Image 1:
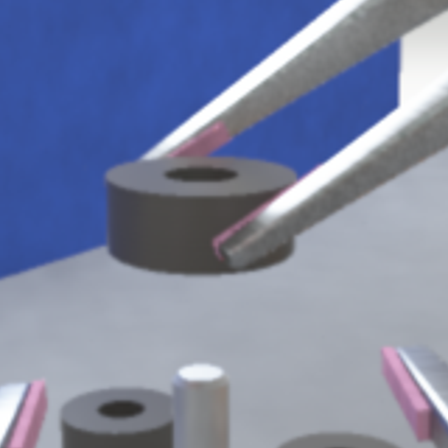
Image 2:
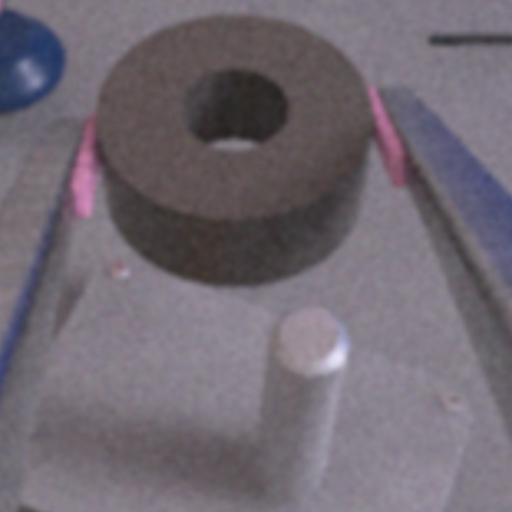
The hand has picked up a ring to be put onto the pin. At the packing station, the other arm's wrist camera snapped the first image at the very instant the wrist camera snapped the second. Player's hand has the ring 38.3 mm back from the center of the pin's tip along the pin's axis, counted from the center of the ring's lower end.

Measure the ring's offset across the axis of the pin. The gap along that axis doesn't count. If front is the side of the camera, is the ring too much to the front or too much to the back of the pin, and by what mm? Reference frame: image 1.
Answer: Too much to the front, 17.3 mm.

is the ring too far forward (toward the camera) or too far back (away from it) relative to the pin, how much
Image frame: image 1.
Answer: too far forward, 17.3 mm

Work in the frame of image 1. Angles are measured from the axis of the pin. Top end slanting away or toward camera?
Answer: toward

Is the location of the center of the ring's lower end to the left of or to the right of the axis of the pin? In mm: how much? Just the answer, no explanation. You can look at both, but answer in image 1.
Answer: right, 0.5 mm
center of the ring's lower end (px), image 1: x=200, y=248
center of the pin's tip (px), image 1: x=200, y=372
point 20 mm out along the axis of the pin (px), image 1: x=199, y=300
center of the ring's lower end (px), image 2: x=234, y=178
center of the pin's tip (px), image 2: x=309, y=334
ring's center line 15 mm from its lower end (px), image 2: x=234, y=121
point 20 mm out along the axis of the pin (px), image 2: x=319, y=274
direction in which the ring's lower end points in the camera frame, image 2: [0.01, 0.73, 0.68]
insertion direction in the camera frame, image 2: [-0.03, 0.73, 0.68]
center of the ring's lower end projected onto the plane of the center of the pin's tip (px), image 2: x=226, y=302
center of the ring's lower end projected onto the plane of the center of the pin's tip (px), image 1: x=202, y=396

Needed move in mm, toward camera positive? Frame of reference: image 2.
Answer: 4.7 mm

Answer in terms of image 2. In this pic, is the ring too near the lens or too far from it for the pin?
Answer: Too far
